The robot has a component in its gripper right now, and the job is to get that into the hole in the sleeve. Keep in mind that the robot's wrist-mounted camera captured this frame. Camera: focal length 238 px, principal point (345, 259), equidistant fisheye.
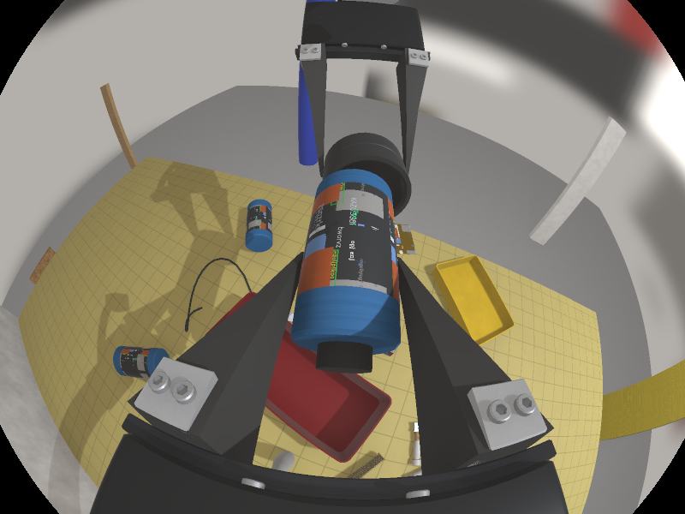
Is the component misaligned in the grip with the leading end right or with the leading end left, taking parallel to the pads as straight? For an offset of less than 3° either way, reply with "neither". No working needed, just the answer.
neither
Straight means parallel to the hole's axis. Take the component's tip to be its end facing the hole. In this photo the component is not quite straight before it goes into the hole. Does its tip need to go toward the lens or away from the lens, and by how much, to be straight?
Away from the lens, 2.6°
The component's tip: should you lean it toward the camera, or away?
away
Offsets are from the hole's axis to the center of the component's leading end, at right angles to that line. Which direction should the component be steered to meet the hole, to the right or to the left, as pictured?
It should be steered to the right.
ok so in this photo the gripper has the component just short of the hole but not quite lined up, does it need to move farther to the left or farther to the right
farther to the right
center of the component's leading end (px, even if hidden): (353, 197)
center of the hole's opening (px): (366, 194)
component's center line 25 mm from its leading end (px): (352, 223)
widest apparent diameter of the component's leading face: 70 px
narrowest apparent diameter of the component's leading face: 51 px
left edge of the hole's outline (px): (328, 198)
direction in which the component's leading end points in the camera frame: [0.06, -0.85, 0.53]
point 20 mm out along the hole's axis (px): (368, 213)
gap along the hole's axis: 3.0 mm
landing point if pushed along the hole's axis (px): (353, 195)
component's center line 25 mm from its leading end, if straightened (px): (355, 222)
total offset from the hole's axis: 9.5 mm
